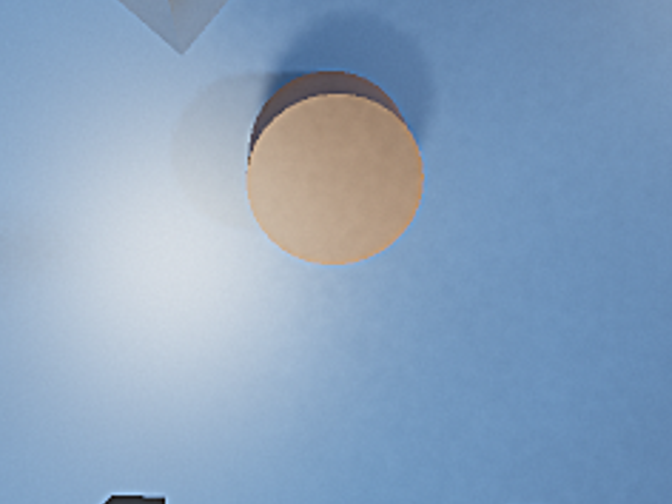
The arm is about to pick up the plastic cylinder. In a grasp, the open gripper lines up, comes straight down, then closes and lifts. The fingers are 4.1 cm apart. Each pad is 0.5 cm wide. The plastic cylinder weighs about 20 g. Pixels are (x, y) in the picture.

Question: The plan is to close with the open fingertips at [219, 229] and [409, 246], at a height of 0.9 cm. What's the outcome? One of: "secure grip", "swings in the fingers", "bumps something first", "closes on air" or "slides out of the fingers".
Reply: slides out of the fingers
